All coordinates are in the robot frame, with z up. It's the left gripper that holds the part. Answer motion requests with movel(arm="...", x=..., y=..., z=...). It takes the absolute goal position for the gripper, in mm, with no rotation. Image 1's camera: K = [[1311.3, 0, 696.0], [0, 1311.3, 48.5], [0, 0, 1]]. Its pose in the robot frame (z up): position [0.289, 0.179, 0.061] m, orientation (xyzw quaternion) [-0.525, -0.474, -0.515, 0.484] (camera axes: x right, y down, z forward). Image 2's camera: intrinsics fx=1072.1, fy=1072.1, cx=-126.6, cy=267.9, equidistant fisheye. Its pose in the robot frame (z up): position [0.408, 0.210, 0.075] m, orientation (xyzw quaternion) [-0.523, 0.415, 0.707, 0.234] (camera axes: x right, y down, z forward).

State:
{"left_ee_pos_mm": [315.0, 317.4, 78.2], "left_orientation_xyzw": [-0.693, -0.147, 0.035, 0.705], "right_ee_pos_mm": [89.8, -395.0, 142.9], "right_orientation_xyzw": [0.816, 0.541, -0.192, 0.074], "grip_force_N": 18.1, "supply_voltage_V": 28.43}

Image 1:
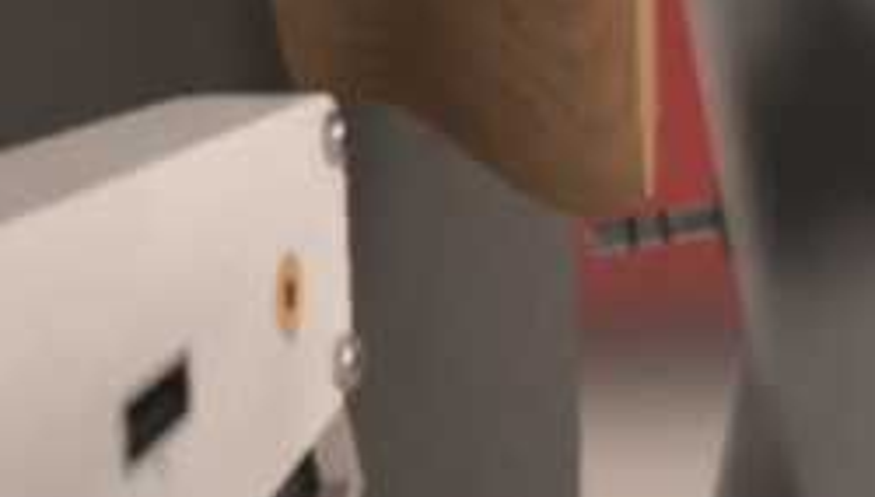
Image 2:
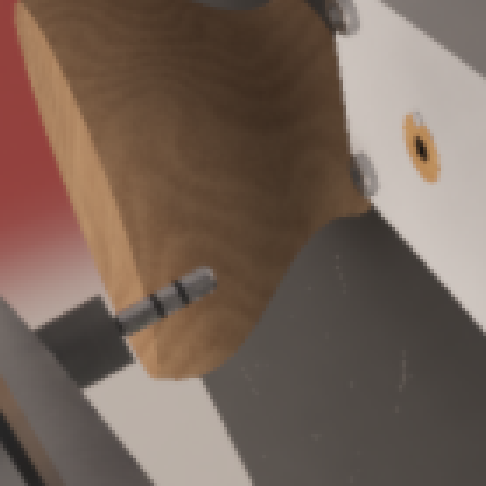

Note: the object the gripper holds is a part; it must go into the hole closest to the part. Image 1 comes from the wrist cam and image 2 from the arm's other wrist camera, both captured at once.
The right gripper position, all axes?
[89.8, -395.0, 142.9]
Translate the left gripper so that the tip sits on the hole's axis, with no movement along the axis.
movel(arm="left", x=320.9, y=319.0, z=78.2)
